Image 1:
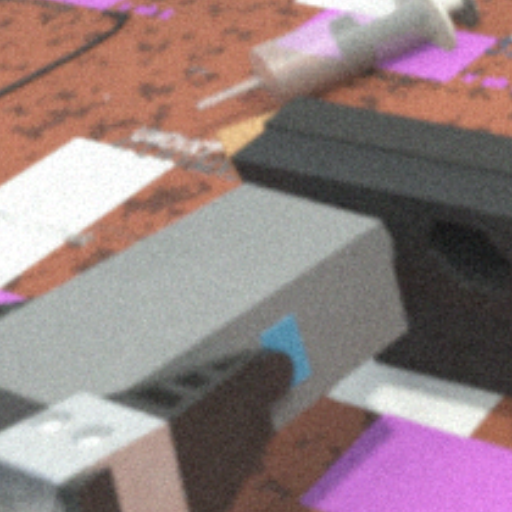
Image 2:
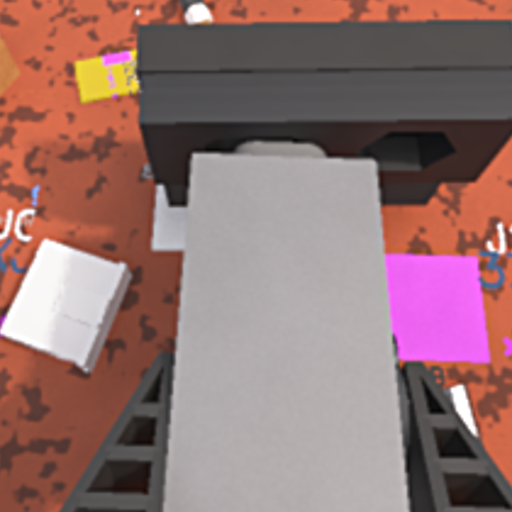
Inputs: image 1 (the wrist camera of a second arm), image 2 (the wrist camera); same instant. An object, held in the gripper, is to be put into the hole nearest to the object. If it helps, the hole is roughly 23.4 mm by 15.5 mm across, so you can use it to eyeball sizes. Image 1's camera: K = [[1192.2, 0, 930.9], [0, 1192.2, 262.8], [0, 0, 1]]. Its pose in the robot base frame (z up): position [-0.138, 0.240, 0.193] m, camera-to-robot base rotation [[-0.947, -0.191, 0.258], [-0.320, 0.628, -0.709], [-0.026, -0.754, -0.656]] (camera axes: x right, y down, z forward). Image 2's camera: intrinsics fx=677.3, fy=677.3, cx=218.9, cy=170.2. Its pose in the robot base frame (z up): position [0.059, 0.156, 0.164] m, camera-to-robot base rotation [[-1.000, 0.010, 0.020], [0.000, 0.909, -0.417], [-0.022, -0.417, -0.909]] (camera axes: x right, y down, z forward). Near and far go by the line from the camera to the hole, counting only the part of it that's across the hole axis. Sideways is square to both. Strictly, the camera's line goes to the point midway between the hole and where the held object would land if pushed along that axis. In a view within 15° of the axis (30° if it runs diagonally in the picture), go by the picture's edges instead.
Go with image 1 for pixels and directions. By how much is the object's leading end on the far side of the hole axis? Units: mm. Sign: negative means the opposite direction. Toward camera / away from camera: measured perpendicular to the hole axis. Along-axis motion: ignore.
-3.9
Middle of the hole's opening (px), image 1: (342, 229)
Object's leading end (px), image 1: (357, 237)
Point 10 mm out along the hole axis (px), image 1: (311, 258)
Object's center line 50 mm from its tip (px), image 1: (158, 368)
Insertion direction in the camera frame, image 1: [0.32, -0.63, 0.71]
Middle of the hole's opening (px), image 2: (255, 153)
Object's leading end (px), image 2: (278, 158)
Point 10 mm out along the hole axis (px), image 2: (256, 195)
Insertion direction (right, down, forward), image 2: [0.00, -0.91, 0.42]
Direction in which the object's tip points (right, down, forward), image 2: [0.05, -0.84, 0.54]
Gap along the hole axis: 1.2 mm
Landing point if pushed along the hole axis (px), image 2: (278, 153)
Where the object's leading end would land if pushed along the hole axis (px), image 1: (361, 233)
